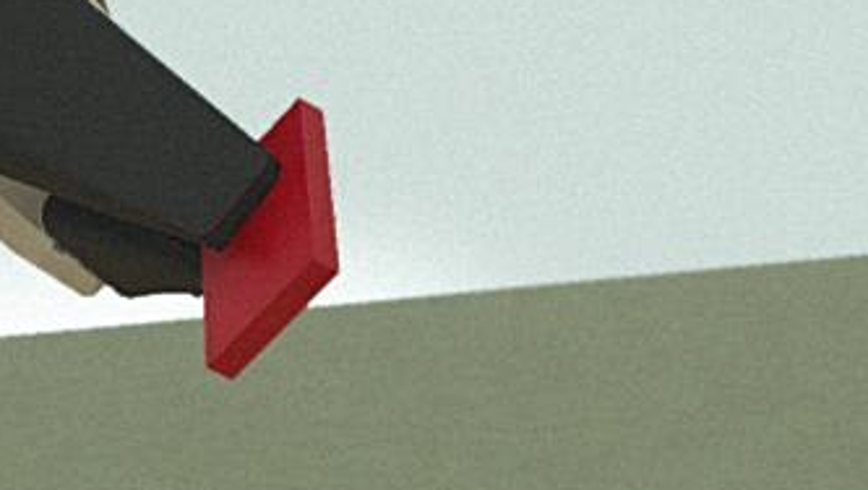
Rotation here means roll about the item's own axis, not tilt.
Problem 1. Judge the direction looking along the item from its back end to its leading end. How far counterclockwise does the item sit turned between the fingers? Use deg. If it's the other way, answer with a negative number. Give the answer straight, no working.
-16
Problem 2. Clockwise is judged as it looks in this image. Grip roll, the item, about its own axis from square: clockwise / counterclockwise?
counterclockwise
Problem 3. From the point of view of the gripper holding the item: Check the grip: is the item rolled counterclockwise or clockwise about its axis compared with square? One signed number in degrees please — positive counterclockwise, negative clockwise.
-16
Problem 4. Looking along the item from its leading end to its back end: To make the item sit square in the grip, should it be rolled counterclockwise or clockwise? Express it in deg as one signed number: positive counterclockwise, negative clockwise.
-16
